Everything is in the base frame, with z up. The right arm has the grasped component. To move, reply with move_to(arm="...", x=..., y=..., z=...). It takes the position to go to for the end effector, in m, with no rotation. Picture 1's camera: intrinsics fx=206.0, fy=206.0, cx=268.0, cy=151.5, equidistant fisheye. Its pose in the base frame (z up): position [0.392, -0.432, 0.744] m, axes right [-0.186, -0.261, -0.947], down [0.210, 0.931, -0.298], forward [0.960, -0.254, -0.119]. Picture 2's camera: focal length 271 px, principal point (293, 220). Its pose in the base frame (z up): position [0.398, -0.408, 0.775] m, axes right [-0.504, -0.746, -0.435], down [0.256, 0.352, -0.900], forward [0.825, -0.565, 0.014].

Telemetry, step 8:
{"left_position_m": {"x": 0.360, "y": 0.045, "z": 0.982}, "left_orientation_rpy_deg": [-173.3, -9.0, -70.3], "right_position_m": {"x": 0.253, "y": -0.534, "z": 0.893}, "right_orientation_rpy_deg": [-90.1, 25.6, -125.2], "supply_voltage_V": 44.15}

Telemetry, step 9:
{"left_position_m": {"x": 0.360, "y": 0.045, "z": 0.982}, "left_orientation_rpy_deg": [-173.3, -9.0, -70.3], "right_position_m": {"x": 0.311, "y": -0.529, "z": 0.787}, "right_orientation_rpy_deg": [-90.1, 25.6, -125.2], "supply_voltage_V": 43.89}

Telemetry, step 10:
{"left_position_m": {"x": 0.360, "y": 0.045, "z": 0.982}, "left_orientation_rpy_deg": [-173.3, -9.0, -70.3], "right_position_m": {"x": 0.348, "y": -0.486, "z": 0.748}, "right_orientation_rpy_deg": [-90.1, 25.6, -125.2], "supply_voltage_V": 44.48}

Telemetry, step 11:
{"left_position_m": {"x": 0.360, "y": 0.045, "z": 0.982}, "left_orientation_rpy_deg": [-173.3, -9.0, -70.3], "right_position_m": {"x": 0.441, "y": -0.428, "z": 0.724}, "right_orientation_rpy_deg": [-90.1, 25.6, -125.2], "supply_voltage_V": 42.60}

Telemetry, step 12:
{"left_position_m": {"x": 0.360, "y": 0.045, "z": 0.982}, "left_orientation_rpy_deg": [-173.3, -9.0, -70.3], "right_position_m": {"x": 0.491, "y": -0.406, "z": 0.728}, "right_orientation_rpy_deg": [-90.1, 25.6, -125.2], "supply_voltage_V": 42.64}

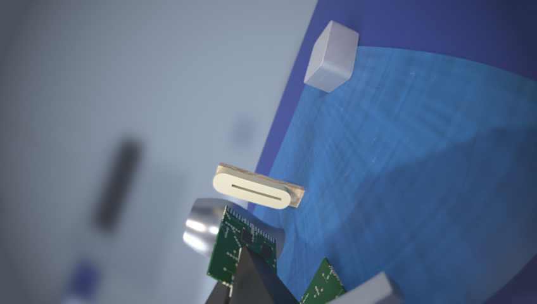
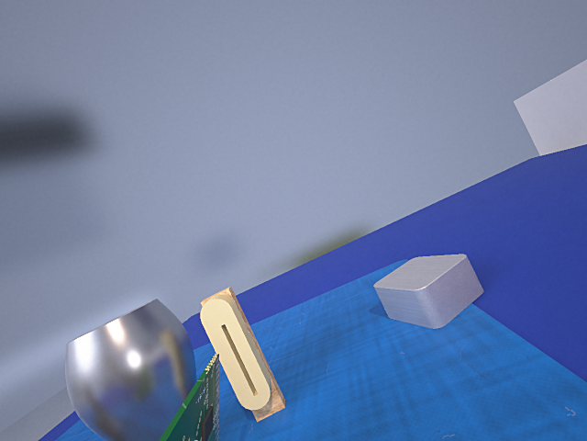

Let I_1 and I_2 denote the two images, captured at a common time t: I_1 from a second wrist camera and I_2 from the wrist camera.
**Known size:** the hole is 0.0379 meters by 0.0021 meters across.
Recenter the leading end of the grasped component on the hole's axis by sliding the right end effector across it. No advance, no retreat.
move_to(arm="right", x=0.490, y=-0.408, z=0.726)

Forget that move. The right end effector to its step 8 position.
move_to(arm="right", x=0.253, y=-0.534, z=0.893)

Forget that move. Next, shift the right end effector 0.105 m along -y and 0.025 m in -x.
move_to(arm="right", x=0.466, y=-0.511, z=0.728)
